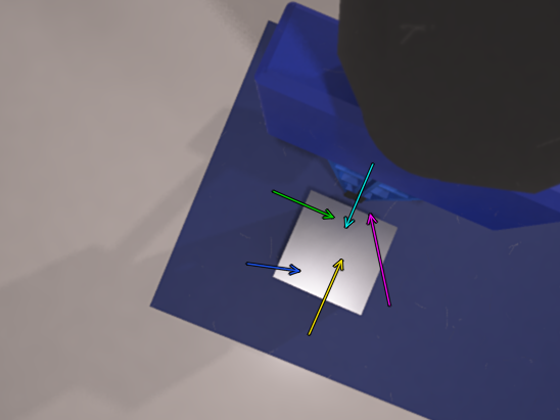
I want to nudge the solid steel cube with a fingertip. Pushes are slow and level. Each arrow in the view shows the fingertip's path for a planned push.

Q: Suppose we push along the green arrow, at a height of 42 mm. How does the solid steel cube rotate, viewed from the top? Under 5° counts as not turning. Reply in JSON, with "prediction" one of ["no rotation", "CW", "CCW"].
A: {"prediction": "CW"}
